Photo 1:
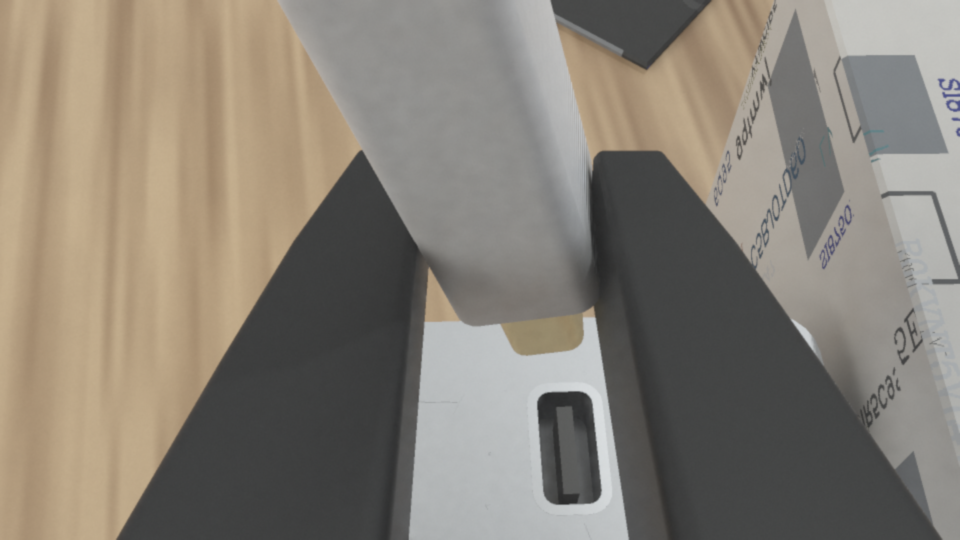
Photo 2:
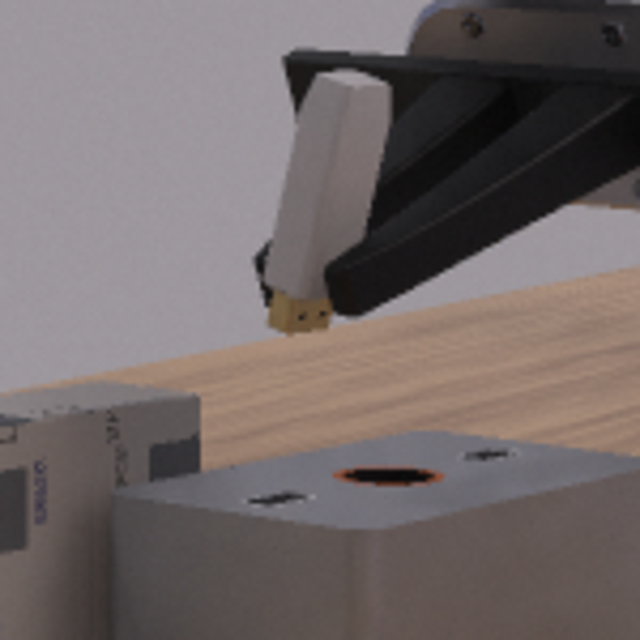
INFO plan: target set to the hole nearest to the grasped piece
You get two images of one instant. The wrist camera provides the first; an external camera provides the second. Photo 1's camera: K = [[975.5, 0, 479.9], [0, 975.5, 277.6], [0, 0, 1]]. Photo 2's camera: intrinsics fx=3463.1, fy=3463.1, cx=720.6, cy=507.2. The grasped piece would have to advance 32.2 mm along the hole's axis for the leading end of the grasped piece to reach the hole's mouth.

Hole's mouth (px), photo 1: x=568, y=446
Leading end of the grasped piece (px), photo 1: x=545, y=284
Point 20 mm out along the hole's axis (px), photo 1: x=586, y=360
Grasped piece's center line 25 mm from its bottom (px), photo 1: x=461, y=70
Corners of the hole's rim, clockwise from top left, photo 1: x=535, y=392, x=591, y=390, x=603, y=503, x=544, y=505
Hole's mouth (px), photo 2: x=278, y=499
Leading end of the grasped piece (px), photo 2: x=297, y=327
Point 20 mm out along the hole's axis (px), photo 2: x=279, y=391
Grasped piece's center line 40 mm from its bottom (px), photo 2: x=345, y=115
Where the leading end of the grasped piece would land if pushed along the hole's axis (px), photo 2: x=295, y=502
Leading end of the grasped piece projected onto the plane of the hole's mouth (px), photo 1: x=527, y=442

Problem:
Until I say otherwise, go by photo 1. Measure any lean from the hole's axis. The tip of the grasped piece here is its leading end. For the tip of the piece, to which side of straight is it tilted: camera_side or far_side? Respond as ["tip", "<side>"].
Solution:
["tip", "far_side"]

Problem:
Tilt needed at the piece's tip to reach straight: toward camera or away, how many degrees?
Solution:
Toward, 3°

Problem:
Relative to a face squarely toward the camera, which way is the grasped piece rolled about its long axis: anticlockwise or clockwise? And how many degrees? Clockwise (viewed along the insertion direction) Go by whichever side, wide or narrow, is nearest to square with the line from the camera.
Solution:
Clockwise, 16°

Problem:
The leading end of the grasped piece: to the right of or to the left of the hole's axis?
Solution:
Left

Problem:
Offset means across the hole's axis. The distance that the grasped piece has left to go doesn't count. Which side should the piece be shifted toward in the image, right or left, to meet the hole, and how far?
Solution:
Right, 4.4 mm

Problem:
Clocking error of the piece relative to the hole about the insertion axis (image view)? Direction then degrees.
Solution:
CW 2 deg

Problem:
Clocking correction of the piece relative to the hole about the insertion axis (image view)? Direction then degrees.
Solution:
CCW 2 deg

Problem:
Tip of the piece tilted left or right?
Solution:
Right

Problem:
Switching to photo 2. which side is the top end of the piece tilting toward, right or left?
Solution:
right

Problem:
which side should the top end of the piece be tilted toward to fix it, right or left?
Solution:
left
